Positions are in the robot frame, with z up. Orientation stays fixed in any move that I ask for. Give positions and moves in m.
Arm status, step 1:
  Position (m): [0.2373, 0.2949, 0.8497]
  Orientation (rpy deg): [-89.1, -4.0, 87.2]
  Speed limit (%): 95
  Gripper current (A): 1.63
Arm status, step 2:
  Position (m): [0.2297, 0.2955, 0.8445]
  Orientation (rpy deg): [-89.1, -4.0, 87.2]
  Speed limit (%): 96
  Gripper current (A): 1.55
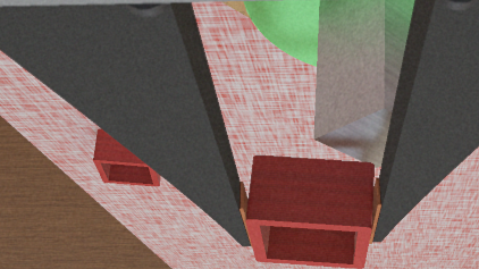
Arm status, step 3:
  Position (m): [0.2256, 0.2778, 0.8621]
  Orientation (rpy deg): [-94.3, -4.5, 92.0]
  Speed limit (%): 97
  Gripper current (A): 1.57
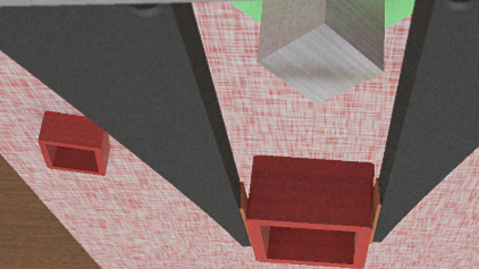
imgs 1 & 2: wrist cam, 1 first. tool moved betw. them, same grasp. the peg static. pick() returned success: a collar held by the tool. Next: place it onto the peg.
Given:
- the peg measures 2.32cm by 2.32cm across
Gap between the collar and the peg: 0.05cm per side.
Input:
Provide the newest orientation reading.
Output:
[-94.3, -4.5, 92.0]

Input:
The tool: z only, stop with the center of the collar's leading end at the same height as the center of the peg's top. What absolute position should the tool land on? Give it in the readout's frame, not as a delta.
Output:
[0.2256, 0.2778, 0.8384]

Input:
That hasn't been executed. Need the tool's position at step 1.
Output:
[0.2373, 0.2949, 0.8497]

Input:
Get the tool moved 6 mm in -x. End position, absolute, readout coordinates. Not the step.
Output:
[0.2196, 0.2778, 0.8621]
